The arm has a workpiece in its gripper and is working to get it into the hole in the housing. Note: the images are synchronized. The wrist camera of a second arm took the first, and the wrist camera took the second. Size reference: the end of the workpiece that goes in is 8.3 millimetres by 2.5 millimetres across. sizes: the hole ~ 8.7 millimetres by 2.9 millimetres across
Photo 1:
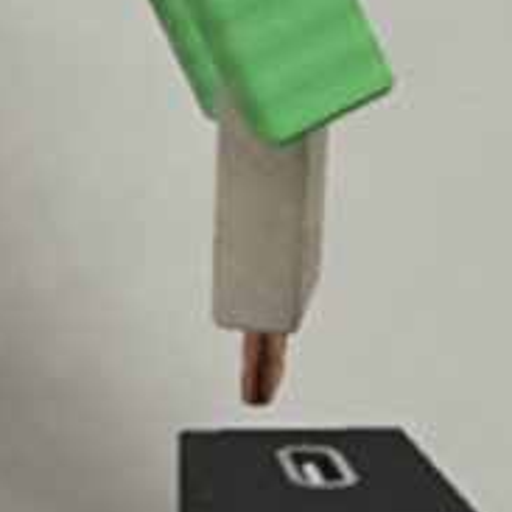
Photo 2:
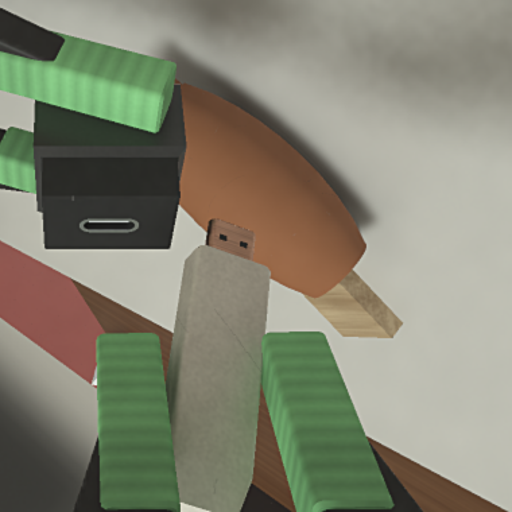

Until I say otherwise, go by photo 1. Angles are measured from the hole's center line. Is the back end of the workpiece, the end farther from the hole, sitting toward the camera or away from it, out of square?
Toward the camera

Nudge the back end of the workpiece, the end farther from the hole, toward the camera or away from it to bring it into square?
Away from it

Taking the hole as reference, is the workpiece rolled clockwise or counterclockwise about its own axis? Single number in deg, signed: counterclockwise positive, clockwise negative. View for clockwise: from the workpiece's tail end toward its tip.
-17

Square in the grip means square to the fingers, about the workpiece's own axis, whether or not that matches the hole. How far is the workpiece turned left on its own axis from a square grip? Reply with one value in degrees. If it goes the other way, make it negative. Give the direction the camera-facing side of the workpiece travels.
18

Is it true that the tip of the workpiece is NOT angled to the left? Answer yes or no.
no

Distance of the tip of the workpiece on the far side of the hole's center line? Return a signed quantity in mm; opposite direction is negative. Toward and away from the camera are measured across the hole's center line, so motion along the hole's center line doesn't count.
20.0
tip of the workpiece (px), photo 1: [262, 386]
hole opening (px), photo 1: [315, 466]
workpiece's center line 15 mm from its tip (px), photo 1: [271, 203]
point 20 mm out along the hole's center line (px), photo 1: [320, 163]
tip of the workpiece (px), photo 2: [232, 227]
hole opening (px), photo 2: [109, 225]
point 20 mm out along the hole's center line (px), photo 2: [112, 335]
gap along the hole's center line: 0.9 mm
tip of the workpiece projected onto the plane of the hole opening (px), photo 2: [231, 222]
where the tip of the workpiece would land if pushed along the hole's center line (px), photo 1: [262, 398]
